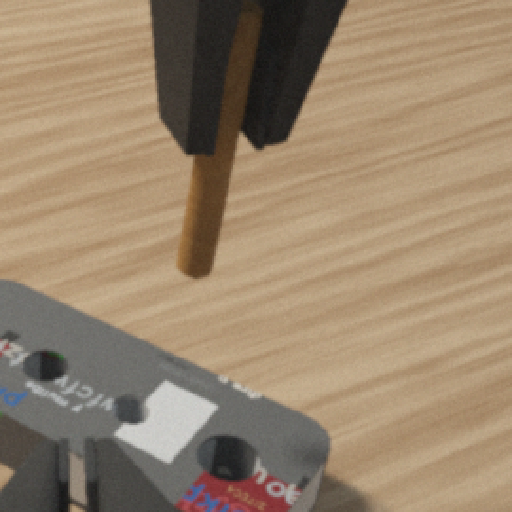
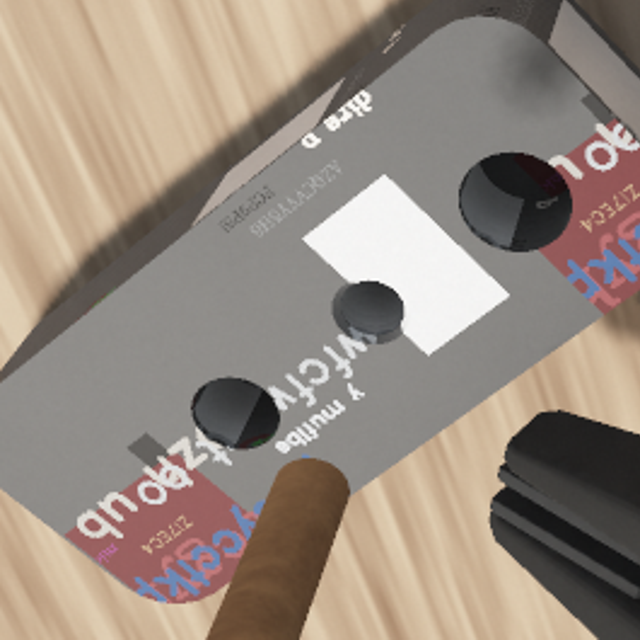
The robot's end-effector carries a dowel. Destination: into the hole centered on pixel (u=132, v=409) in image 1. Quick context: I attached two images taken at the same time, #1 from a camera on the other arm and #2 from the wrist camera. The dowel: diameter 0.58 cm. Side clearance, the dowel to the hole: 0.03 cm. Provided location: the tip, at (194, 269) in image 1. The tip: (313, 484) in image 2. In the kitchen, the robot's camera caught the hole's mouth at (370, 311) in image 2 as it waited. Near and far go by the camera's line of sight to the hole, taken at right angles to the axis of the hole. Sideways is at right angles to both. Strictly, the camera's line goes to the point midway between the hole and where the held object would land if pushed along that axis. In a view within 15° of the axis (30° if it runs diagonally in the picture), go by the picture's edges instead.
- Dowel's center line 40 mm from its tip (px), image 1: (236, 33)
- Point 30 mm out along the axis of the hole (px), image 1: (144, 277)
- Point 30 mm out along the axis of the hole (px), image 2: (283, 517)
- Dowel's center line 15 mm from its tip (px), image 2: (259, 623)
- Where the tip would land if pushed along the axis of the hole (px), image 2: (407, 255)
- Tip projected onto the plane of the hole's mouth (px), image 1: (174, 419)
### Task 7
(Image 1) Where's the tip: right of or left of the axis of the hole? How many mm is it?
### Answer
Right, 7.7 mm
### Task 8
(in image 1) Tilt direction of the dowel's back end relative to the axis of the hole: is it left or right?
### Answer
Right
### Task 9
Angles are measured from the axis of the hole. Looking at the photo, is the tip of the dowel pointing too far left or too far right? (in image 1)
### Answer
It's pointing too far left.
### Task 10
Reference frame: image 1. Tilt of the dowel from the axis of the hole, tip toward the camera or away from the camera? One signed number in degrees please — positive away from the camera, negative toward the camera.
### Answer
+1
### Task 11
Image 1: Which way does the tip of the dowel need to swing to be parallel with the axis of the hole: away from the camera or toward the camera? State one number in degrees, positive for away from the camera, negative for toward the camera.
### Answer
-1
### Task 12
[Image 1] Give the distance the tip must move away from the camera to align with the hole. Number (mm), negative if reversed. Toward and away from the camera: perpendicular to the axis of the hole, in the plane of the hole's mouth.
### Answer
+1.3
